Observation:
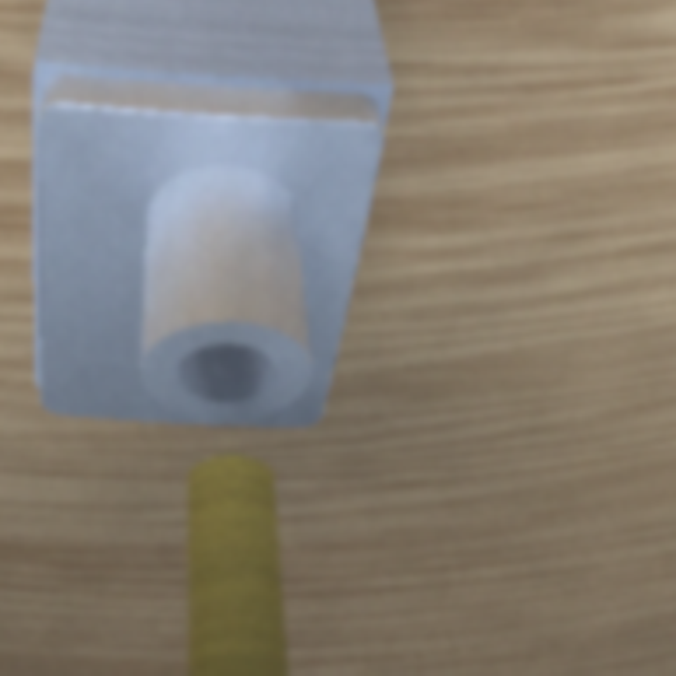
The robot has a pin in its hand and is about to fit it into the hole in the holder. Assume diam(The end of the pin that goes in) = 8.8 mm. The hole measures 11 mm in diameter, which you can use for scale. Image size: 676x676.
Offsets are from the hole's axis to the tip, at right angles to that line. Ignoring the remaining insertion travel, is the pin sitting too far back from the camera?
No.
